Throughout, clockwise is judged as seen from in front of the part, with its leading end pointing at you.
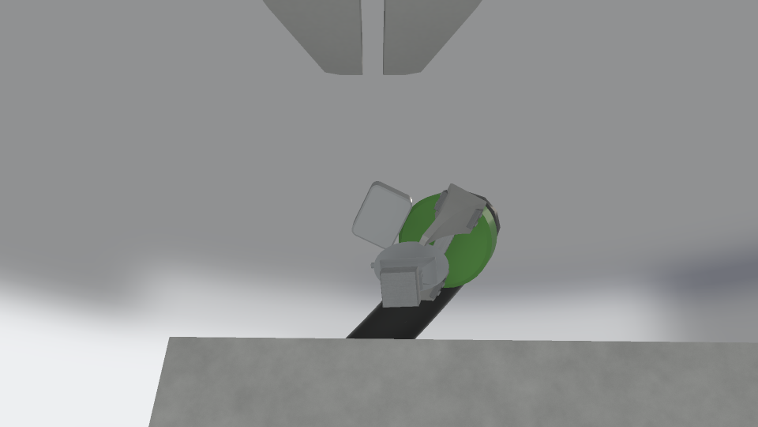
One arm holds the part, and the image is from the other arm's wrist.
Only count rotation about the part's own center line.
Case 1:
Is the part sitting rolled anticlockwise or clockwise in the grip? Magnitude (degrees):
anticlockwise, 31.3°
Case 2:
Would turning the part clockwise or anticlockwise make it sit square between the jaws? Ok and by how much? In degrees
clockwise, 31.3°
